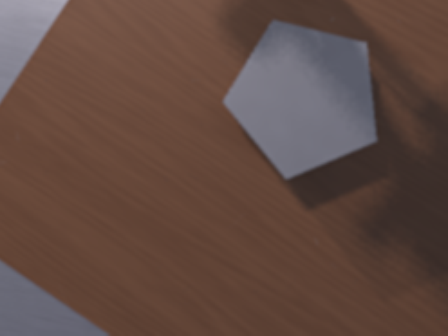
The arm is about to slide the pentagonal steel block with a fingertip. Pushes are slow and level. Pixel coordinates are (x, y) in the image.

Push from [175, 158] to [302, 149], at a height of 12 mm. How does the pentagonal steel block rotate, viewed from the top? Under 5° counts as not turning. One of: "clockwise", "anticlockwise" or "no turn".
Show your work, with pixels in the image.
In the image, it goes mostly right.
The center of mass is at [301, 94].
The push's line passes below the center of mass.
Pushing right, below the center of mass, turns it counterclockwise.
Answer: anticlockwise
